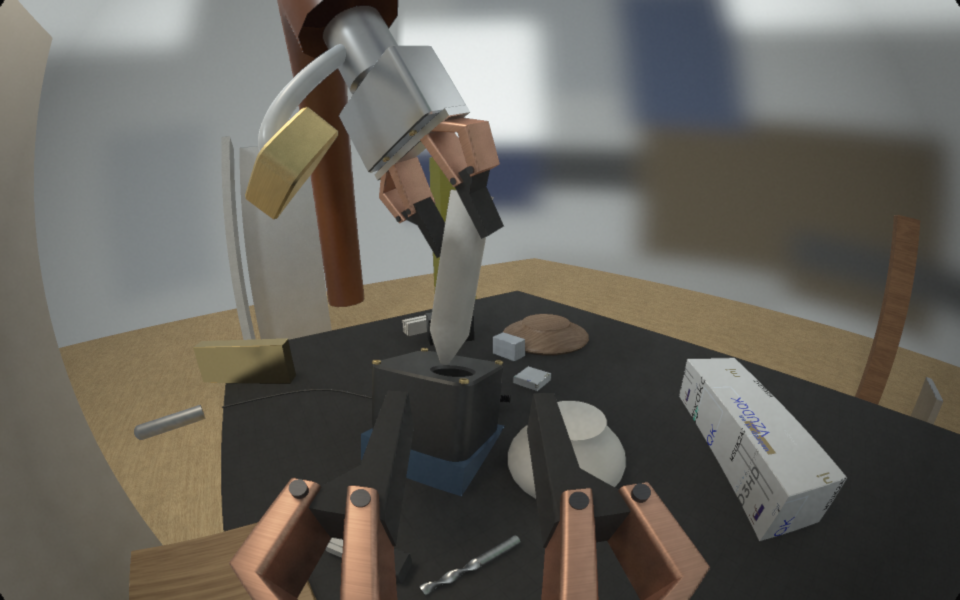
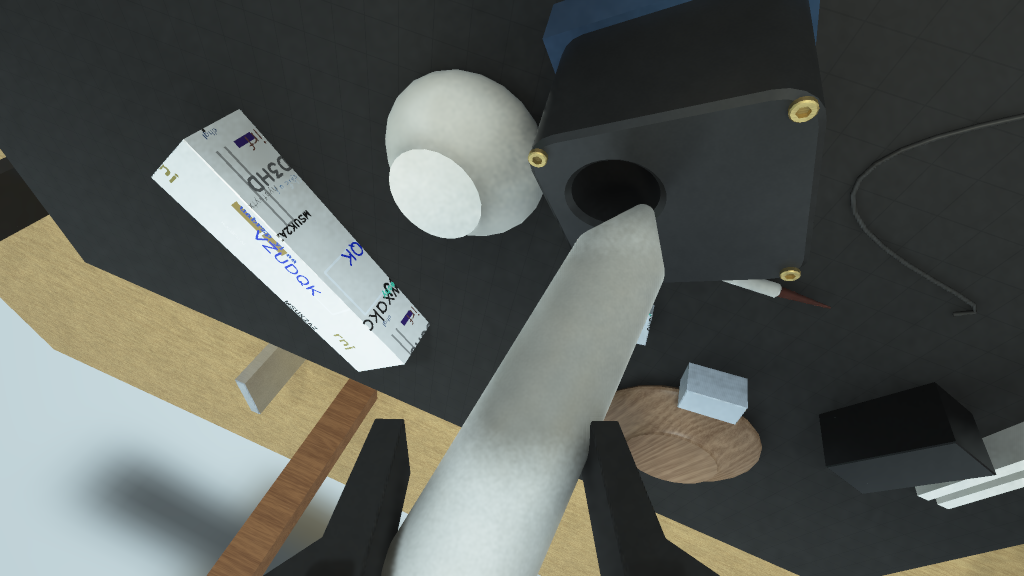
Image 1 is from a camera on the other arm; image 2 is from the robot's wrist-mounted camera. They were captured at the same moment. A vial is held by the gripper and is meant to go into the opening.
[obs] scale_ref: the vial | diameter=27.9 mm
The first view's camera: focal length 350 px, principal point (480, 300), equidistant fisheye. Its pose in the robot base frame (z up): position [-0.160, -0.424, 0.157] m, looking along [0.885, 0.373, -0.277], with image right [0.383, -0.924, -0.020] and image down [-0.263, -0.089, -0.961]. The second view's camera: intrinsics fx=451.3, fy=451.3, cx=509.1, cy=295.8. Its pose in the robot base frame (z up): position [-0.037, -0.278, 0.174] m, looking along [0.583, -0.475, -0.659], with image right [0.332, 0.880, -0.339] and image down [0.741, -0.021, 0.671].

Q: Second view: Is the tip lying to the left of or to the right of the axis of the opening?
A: Right

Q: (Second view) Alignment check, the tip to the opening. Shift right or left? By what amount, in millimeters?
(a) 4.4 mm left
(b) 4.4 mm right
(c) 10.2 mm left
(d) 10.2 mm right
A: c

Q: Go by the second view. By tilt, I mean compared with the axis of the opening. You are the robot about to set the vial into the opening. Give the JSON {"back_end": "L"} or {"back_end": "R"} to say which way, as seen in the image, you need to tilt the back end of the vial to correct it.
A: {"back_end": "R"}

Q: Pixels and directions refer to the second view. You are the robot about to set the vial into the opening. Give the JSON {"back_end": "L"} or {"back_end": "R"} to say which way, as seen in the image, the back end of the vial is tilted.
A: {"back_end": "L"}

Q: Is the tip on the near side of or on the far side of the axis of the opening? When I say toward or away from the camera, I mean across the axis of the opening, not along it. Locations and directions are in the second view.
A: Far side

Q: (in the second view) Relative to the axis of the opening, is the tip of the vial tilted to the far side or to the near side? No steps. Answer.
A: Far side

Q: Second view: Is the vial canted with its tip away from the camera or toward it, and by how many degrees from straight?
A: Tip away from the camera, 7°
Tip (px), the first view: (444, 362)
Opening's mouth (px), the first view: (452, 370)
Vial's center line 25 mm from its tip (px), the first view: (449, 331)
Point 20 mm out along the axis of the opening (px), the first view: (454, 343)
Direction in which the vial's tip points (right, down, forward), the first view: [-0.17, 0.94, 0.29]
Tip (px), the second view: (643, 212)
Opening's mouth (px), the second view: (613, 198)
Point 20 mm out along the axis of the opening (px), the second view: (605, 245)
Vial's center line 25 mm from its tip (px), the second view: (617, 264)
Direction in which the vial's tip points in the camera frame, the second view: [0.47, -0.71, 0.53]
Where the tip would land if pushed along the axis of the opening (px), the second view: (645, 204)
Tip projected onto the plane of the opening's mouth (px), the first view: (444, 367)
